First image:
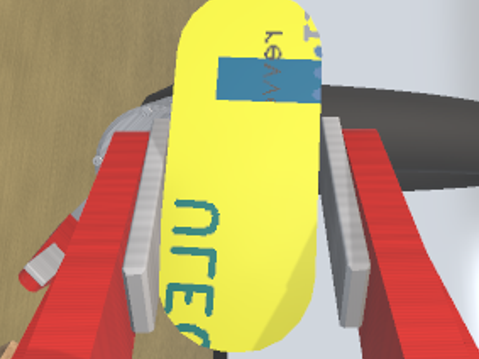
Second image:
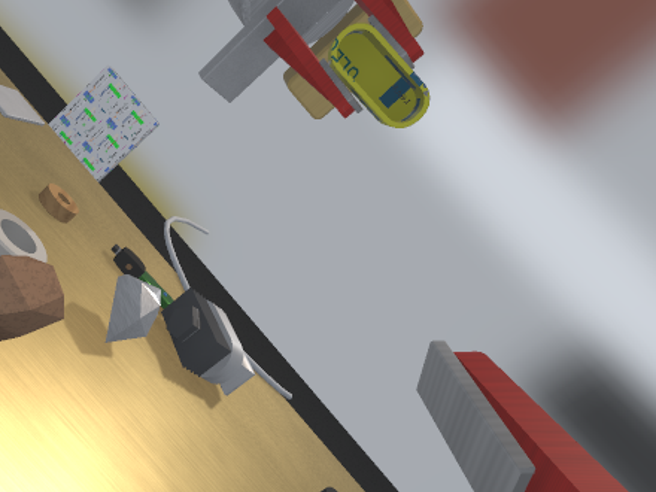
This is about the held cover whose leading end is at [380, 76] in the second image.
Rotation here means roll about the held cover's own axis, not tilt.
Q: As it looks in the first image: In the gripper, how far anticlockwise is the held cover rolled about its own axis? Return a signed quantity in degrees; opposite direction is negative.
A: -4
